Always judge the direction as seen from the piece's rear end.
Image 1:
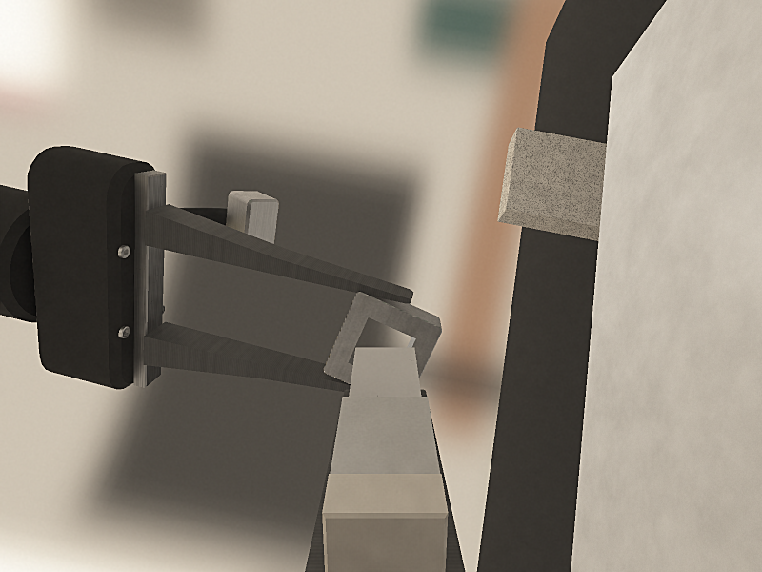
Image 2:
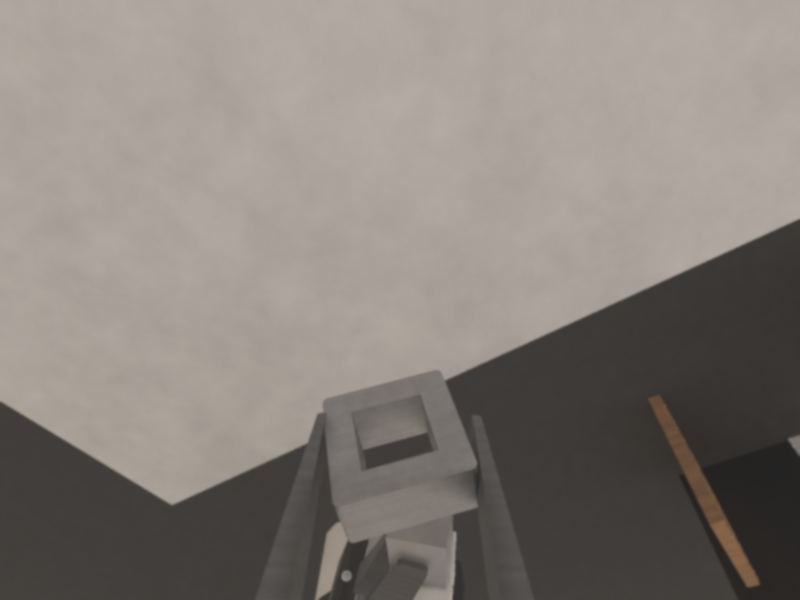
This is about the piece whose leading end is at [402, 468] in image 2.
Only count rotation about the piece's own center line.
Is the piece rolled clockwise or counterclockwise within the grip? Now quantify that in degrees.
Counterclockwise, 12 deg
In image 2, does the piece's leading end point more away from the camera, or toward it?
Away
